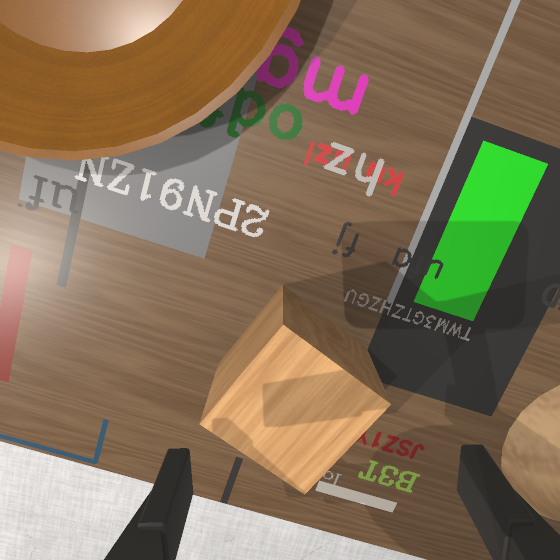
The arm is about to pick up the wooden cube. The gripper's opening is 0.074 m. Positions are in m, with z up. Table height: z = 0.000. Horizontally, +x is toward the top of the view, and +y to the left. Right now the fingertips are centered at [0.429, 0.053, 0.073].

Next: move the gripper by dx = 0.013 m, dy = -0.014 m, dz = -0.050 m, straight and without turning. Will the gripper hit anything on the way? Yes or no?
Yes

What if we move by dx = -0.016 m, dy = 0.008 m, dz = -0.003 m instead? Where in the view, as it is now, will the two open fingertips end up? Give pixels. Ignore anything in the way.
[167, 510] and [419, 507]

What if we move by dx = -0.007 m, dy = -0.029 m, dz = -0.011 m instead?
[293, 468] and [536, 465]

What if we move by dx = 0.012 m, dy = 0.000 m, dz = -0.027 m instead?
[206, 385] and [430, 382]

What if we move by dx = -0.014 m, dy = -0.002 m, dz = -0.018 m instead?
[209, 471] and [437, 468]

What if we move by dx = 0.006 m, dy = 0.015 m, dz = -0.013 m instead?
[151, 423] and [394, 420]

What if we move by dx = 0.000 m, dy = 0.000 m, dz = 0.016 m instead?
[179, 514] and [482, 511]

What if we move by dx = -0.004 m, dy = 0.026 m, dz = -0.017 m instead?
[122, 444] and [354, 440]
